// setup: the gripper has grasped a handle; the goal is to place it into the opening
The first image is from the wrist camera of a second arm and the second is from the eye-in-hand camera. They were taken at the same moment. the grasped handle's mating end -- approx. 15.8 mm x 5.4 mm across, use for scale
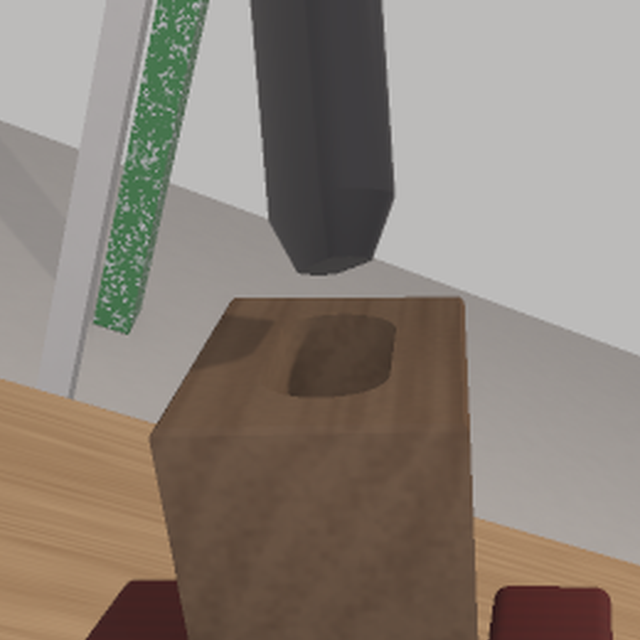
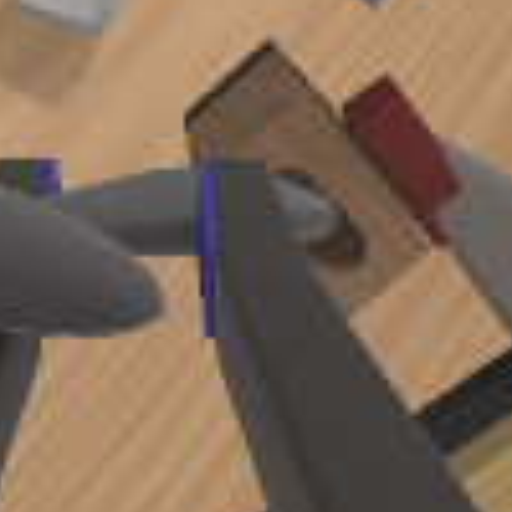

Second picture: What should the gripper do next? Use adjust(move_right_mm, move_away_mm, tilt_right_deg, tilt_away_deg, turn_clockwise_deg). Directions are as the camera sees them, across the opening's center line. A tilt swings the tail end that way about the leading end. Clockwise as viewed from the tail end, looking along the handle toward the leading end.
adjust(2.5, 5.7, 9, 20, 27)

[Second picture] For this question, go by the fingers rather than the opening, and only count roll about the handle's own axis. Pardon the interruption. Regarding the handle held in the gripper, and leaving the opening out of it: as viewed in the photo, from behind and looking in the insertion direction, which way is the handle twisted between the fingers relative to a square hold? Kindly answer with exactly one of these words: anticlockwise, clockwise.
clockwise

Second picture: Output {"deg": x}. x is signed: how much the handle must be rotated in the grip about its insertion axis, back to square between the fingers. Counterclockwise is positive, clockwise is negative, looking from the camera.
{"deg": 22.0}
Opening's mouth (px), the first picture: (332, 351)
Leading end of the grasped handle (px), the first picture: (333, 266)
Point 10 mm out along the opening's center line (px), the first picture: (317, 205)
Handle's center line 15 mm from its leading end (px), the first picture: (317, 50)
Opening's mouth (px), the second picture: (314, 222)
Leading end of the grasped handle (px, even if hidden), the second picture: (287, 201)
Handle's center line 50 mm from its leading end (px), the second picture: (208, 210)
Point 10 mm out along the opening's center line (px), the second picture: (322, 245)
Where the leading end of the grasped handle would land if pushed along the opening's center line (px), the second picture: (284, 191)
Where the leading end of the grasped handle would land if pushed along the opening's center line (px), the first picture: (339, 326)

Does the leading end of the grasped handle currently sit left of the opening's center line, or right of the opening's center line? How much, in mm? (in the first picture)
Right, 0.7 mm
